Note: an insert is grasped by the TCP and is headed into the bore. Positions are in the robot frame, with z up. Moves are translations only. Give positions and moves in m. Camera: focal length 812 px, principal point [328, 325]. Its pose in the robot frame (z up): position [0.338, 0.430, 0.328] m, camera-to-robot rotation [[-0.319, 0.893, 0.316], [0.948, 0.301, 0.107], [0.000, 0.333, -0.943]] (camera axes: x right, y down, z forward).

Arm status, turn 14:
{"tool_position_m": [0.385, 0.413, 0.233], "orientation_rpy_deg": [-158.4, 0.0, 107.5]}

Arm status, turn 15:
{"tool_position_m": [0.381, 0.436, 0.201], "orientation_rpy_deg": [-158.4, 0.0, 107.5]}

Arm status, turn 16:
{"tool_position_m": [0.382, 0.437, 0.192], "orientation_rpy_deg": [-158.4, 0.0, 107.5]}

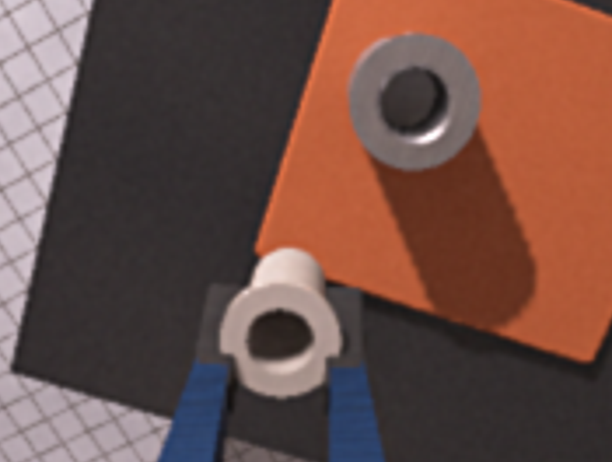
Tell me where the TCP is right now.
[0.382, 0.437, 0.192]
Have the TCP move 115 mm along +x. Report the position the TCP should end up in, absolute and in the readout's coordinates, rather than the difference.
[0.497, 0.437, 0.192]
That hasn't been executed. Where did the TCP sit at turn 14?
[0.385, 0.413, 0.233]
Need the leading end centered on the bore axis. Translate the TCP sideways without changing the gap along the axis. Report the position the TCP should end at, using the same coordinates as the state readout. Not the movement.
[0.344, 0.451, 0.192]
